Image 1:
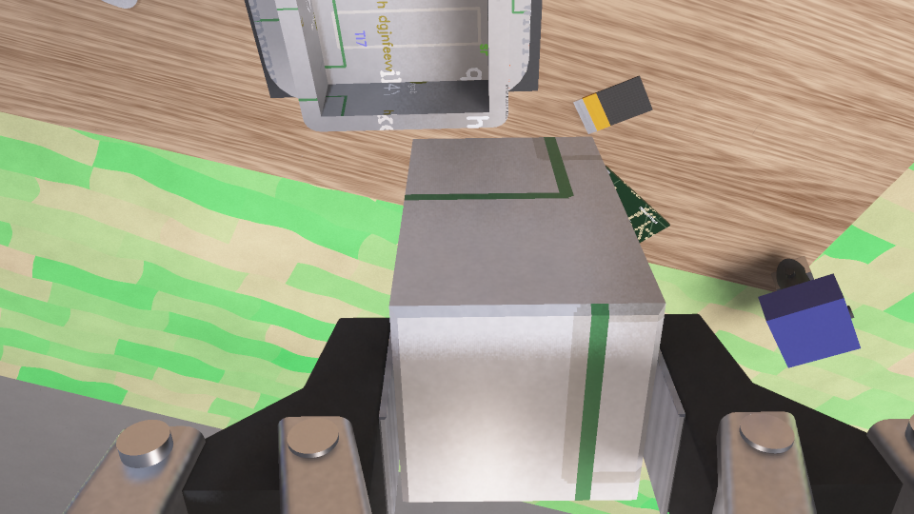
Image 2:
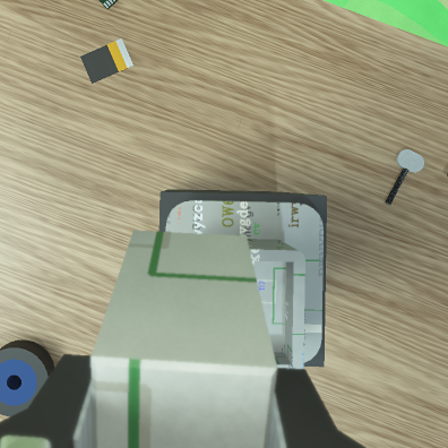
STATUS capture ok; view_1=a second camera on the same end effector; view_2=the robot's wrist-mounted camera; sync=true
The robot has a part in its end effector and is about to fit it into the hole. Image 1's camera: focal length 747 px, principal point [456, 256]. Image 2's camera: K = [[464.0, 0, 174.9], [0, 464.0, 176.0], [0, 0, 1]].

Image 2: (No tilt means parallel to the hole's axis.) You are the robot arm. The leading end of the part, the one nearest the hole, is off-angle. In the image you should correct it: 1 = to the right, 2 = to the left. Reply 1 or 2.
2
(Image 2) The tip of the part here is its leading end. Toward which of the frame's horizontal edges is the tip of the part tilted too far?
Toward the top edge
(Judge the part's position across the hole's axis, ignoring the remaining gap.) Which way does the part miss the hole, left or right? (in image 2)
left
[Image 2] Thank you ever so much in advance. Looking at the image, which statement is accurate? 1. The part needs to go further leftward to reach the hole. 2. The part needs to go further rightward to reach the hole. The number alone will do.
2
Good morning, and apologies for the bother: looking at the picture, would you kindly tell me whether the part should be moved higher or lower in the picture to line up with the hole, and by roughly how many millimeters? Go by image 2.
Lower, by 16.1 mm
